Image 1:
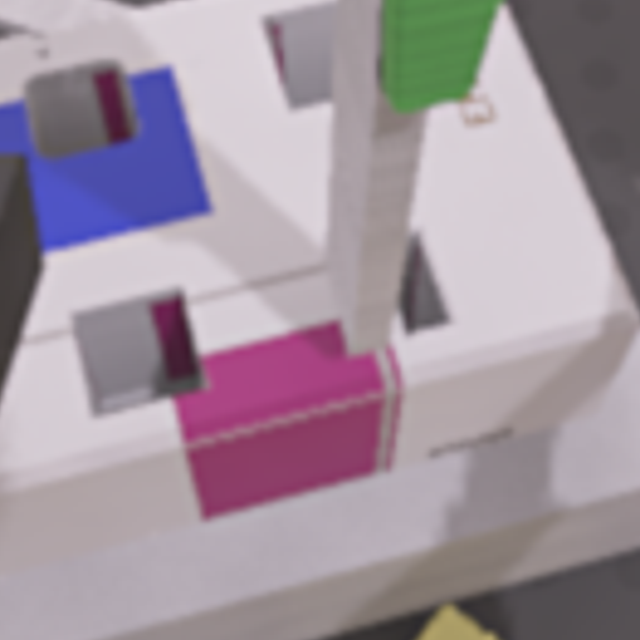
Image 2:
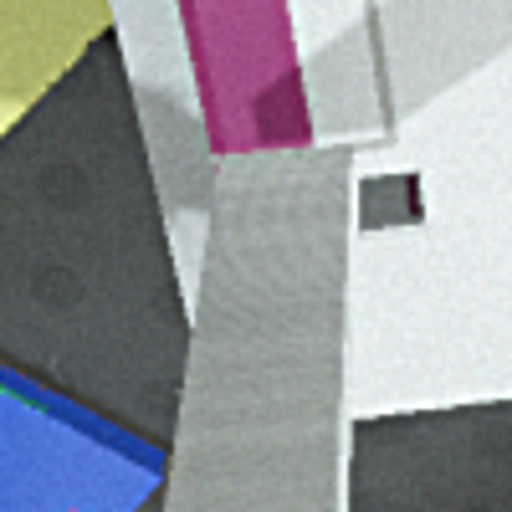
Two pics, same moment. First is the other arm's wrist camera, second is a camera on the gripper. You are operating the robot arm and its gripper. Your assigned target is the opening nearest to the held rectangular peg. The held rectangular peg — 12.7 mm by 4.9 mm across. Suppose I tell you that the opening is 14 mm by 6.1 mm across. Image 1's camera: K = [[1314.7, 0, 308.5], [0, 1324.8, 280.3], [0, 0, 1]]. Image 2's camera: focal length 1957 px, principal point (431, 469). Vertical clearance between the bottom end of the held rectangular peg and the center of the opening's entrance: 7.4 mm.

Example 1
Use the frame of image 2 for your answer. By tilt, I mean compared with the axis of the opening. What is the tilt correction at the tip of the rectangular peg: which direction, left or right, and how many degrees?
Left, 2°
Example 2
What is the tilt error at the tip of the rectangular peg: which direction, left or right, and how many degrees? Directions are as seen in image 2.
Right, 2°
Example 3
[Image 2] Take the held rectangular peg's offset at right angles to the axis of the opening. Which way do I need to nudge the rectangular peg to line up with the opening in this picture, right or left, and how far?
Right, 6.3 mm
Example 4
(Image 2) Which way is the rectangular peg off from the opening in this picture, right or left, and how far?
Left, 6.3 mm
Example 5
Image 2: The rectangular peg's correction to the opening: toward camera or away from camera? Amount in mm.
Away from camera, 8.3 mm.
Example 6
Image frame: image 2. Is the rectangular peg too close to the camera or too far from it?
Too close
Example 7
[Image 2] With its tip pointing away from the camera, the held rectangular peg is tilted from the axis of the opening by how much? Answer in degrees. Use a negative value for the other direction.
-1
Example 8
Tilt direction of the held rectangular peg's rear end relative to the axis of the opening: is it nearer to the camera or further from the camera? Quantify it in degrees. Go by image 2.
Further, 1 degree
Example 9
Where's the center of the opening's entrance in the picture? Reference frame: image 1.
(413, 280)
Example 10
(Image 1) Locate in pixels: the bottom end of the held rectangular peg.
(356, 304)
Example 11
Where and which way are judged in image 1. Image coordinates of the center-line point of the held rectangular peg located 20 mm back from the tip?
(364, 226)
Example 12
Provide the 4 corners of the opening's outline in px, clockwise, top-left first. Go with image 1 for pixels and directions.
(374, 240), (419, 229), (452, 321), (406, 333)
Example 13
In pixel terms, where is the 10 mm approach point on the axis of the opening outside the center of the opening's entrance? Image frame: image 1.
(418, 242)
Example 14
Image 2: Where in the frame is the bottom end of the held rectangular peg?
(289, 171)
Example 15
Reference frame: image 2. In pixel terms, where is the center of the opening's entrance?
(353, 209)
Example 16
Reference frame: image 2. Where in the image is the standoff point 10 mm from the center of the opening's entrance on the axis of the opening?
(354, 261)
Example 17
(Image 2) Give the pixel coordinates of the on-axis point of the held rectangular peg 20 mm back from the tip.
(278, 285)
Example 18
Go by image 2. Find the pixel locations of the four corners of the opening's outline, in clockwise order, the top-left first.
(279, 192), (418, 173), (426, 226), (290, 245)
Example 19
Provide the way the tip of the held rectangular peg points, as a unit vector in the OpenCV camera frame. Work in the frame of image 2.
[-0.01, -0.61, 0.79]
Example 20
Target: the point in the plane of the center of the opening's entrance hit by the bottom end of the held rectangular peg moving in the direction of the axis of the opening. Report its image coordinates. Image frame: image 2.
(291, 134)
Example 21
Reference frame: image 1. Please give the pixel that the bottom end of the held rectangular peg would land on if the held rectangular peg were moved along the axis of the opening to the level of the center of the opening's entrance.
(355, 330)
